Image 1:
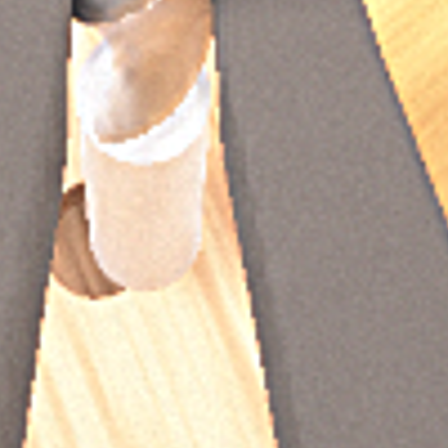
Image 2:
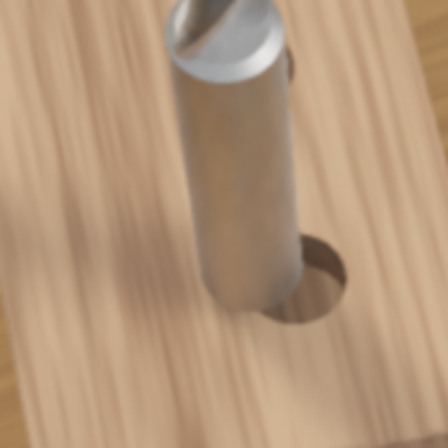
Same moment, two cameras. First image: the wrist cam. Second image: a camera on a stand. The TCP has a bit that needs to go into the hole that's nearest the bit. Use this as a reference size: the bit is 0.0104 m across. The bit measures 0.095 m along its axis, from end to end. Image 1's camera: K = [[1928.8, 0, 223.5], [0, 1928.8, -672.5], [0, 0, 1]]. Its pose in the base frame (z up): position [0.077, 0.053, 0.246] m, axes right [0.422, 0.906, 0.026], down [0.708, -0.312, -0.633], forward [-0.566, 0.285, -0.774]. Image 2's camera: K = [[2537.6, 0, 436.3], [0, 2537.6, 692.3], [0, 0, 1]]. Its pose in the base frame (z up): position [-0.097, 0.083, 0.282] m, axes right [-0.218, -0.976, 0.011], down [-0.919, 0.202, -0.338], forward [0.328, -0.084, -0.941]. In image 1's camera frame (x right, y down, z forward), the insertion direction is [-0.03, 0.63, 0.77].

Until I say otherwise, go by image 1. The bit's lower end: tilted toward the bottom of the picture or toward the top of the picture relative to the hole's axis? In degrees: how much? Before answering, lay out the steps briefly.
Lower end at x=145, y=233
50 mm back along its center line: x=142, y=57
If it were straight, that would be at x=142, y=52
The difference has a component of 5.3 px toward the bottom of the picture
At about 13.65 px/mm, that's 5.3 / 13.65 = 0.4 mm
Its back end leans asin(0.4 / 50) = 0° that way
Answer: 0°
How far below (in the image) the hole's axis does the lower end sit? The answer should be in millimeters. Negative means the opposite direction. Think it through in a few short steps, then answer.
Lower end at x=145, y=233, hole at x=97, y=237
Gap along the axis ≈ 0.2 mm
Pushed straight in, it lands at x=145, y=234
Its miss has a component of 3.5 px toward the top of the picture
Scale that way ≈ 11.37 px/mm
Offset = 3.5 / 11.37 = 0.3 mm
Answer: -0.3
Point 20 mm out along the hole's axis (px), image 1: x=91, y=175
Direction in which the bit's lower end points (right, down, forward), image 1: [-0.03, 0.63, 0.78]
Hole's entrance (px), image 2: x=295, y=278
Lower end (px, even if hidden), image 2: x=251, y=271
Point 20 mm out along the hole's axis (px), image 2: x=286, y=175
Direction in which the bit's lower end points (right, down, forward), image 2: [-0.01, 0.35, 0.94]
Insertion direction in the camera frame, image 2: [-0.01, 0.34, 0.94]
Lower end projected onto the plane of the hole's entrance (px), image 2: x=251, y=272
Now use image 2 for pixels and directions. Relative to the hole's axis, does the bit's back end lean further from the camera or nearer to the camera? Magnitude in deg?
0°
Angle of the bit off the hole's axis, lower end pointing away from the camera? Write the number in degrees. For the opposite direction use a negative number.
0
